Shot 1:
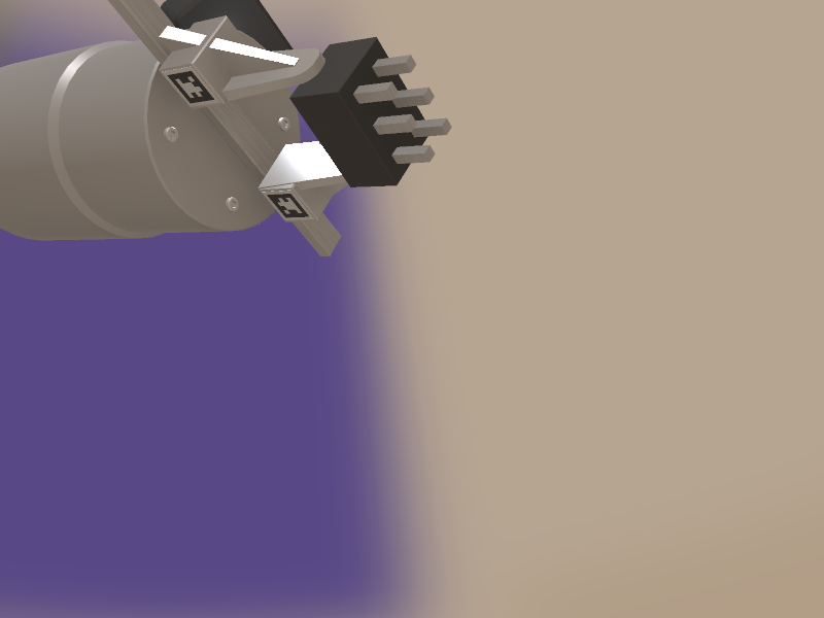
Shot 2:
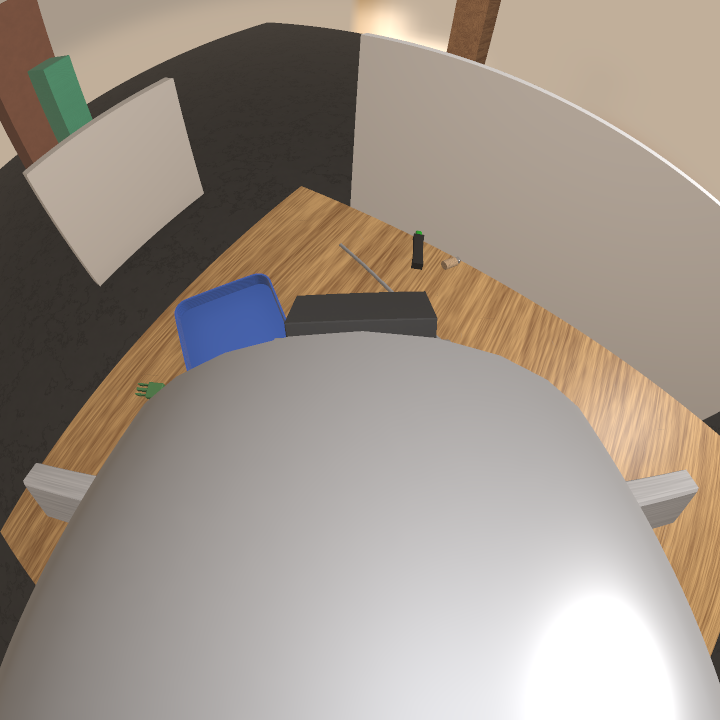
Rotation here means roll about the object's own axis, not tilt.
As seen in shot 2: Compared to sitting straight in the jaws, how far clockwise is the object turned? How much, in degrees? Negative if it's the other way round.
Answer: -2.6

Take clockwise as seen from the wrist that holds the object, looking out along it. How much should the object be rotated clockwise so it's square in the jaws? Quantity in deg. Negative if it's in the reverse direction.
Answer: 2.6
